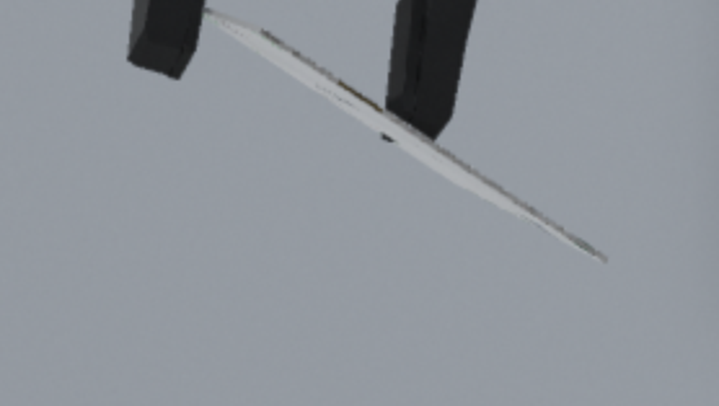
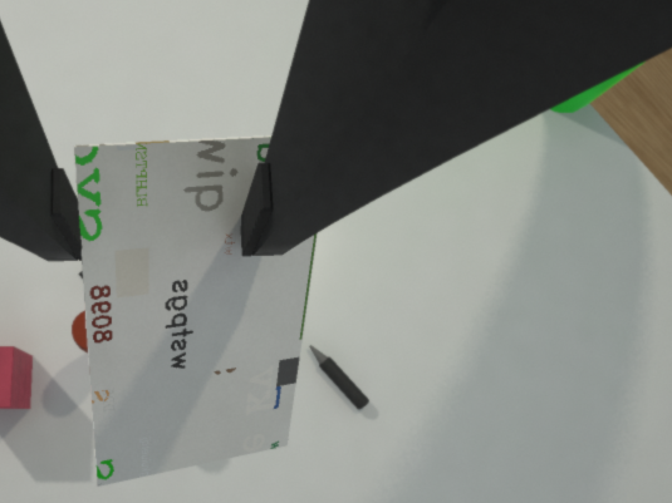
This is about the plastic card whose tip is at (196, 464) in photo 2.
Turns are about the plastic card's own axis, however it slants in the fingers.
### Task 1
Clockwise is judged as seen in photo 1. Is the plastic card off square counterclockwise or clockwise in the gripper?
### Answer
clockwise
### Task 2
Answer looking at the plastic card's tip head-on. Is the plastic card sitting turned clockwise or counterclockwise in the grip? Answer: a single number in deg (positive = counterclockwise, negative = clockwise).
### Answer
-17
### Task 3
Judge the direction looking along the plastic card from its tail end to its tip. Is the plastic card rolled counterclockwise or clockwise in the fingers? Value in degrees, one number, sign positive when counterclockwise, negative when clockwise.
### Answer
17
